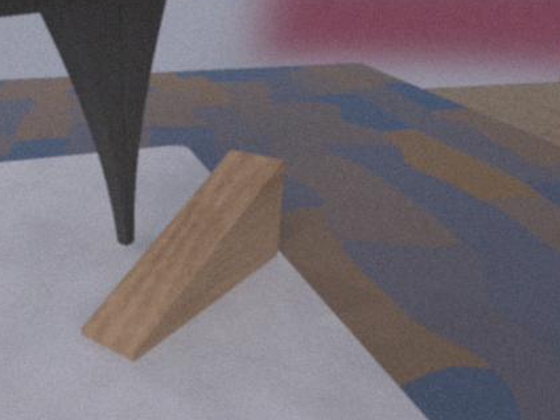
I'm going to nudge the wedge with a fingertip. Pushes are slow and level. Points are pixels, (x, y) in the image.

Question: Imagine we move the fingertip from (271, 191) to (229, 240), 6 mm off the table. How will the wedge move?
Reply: It slides along with almost no turn.
